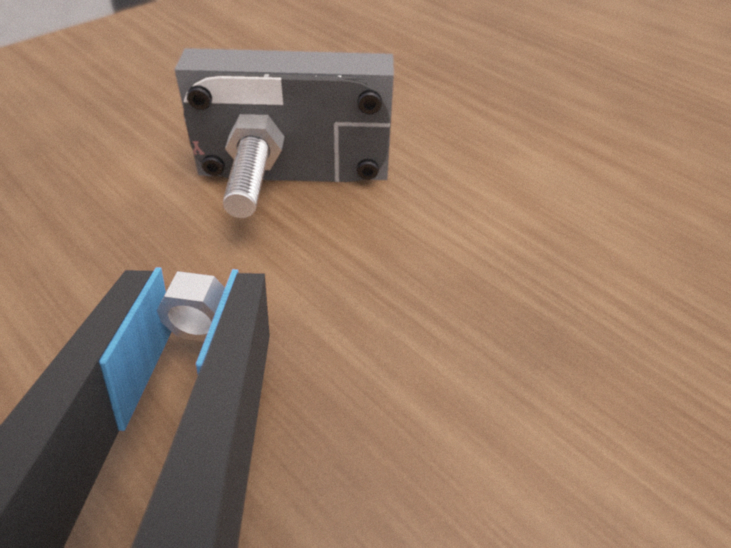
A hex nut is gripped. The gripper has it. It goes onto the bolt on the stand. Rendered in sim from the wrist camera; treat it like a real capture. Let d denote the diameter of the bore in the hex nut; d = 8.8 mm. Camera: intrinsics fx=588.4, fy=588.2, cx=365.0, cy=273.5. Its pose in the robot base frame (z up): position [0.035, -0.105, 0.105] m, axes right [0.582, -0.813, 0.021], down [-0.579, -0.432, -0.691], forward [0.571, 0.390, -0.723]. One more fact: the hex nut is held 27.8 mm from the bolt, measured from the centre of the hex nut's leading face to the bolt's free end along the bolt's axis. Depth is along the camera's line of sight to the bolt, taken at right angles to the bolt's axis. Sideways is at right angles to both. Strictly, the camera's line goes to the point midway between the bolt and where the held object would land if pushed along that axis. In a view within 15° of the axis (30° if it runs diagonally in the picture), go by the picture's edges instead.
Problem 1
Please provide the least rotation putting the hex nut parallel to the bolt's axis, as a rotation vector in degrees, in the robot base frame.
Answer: [0, 0, 8]
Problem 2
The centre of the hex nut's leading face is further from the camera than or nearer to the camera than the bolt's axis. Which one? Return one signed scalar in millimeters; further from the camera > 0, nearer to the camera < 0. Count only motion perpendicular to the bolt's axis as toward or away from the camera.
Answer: 1
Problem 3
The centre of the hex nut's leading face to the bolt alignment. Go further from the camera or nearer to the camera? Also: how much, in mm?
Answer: Nearer, 1 mm
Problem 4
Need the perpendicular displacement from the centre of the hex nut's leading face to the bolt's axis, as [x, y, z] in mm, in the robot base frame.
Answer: [1.7, -2.4, 0.1]
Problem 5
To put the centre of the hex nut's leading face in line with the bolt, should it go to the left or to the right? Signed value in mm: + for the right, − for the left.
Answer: 3
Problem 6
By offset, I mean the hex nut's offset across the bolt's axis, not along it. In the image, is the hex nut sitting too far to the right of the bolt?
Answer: No
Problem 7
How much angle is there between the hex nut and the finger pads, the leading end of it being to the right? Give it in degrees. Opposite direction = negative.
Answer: 8
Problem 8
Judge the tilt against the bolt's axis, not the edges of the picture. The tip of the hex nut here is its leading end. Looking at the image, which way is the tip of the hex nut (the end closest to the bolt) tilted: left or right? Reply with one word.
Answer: right
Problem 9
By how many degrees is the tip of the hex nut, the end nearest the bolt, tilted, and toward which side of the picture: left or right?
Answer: 8° to the right
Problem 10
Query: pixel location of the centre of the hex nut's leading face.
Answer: (202, 294)
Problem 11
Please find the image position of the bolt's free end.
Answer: (239, 206)
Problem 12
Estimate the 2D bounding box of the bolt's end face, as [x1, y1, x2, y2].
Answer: [222, 193, 255, 218]
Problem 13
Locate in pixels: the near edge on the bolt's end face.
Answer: (242, 194)
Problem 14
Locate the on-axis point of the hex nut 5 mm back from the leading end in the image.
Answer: (193, 313)
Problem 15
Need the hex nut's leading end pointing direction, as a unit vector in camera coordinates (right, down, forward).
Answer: [0.15, -0.71, 0.68]
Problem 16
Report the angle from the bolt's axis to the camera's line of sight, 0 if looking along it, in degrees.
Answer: 41 degrees
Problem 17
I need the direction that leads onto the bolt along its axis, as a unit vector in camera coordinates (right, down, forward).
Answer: [0.01, -0.72, 0.69]
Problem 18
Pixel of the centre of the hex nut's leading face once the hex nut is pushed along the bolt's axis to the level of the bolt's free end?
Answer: (226, 206)
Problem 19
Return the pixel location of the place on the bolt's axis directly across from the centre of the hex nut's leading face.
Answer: (216, 294)
